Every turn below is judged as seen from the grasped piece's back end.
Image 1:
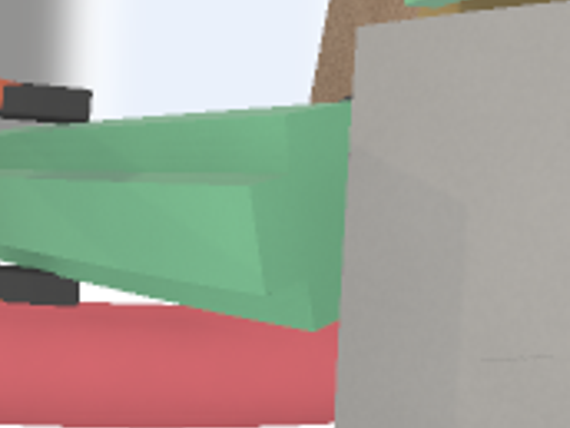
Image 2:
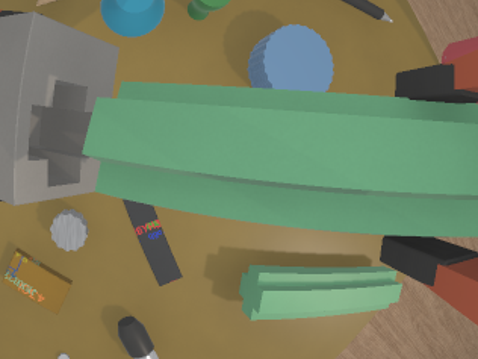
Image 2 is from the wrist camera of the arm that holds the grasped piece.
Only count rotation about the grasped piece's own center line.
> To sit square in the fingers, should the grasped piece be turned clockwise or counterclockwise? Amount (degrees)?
16° counterclockwise
